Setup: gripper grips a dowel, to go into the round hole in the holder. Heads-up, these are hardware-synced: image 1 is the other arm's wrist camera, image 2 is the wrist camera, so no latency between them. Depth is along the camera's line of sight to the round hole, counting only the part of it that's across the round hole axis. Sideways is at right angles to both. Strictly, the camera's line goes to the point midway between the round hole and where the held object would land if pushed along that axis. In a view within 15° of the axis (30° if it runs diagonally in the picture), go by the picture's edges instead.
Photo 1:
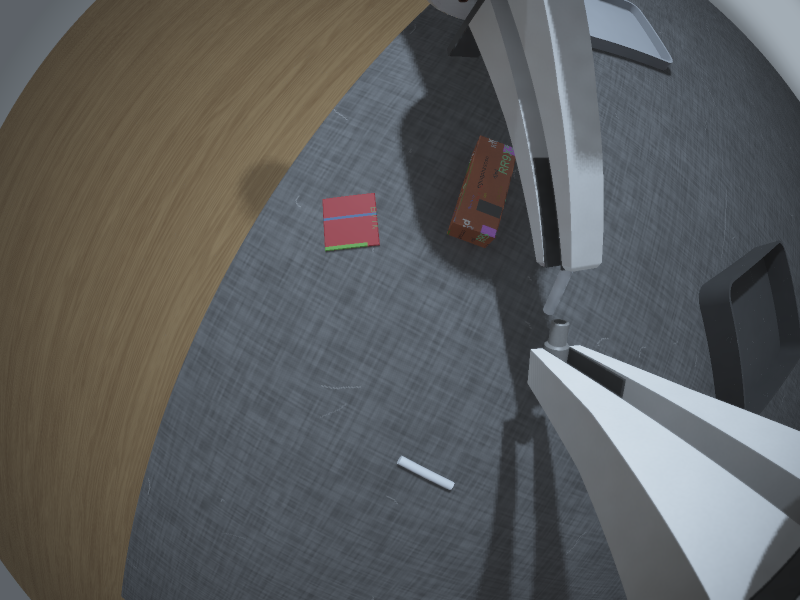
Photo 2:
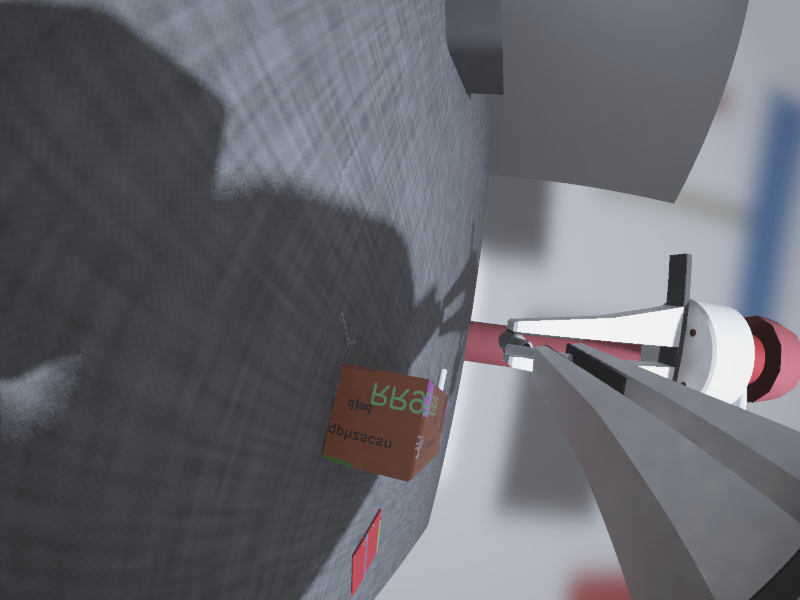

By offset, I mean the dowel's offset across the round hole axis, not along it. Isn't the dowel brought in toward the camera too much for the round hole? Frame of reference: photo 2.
Yes

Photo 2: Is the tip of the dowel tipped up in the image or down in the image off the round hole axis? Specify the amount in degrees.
down, 11°

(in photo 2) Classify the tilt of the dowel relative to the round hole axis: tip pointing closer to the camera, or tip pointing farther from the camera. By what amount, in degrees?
closer, 25°
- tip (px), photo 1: (548, 310)
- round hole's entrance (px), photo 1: (560, 321)
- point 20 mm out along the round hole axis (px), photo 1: (565, 273)
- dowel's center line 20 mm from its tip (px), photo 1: (564, 274)
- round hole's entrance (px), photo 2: (526, 348)
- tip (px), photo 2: (508, 349)
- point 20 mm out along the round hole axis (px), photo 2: (546, 357)
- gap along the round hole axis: 1.3 mm
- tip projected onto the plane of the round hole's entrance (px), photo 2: (507, 348)
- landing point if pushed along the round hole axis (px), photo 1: (548, 313)

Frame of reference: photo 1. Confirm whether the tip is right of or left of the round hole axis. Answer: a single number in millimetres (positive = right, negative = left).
-5.6

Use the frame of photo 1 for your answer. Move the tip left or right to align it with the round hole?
right

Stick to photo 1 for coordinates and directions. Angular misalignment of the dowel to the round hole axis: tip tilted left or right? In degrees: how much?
left, 16°

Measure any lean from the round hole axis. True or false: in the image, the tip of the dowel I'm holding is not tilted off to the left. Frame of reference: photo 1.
False
